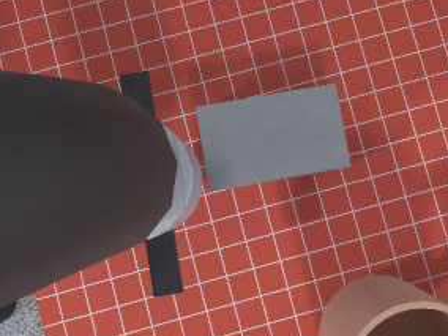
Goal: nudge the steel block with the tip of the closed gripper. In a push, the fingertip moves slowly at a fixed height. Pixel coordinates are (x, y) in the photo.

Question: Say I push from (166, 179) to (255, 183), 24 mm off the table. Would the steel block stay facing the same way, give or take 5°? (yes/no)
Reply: no
